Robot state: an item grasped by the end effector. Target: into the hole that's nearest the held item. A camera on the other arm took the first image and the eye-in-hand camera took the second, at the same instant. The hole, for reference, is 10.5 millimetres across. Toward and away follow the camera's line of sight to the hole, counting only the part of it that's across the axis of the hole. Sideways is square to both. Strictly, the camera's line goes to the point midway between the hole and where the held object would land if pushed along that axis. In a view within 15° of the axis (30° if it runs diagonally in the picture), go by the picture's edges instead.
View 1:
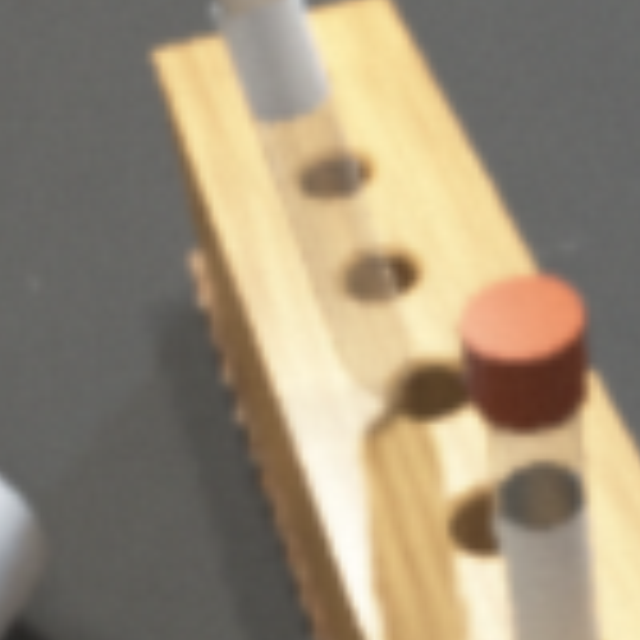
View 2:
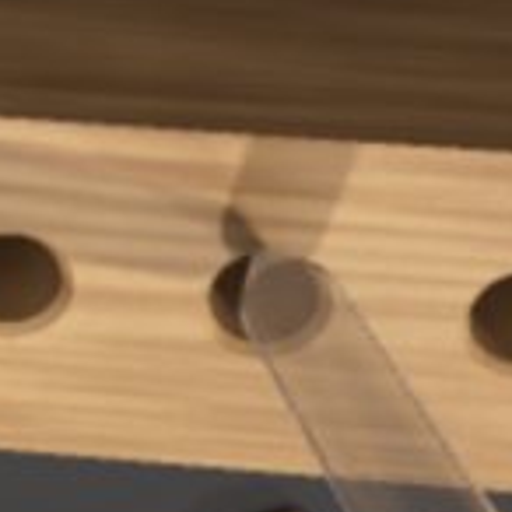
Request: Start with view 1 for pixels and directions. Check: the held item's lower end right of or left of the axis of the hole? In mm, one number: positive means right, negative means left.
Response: -5.1
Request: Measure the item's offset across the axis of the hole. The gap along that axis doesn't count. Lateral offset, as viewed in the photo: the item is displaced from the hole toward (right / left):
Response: Left
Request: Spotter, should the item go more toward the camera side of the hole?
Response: No
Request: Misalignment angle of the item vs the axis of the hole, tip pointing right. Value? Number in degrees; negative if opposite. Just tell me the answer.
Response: +7
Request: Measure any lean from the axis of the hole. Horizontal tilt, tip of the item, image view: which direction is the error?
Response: Right
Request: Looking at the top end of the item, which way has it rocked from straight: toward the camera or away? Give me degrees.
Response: Away from the camera, 4°
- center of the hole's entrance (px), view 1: (431, 388)
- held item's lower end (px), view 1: (392, 400)
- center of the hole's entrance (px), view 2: (265, 304)
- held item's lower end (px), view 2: (264, 260)
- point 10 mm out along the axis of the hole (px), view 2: (287, 371)
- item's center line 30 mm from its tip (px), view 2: (378, 446)
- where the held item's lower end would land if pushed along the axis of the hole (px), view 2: (262, 255)
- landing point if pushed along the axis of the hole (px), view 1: (392, 405)
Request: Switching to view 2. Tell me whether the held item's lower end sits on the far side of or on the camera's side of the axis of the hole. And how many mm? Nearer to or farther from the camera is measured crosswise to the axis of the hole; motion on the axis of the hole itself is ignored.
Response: camera's side, 5.3 mm
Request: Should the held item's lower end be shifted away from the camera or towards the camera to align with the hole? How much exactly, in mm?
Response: away, 5.3 mm
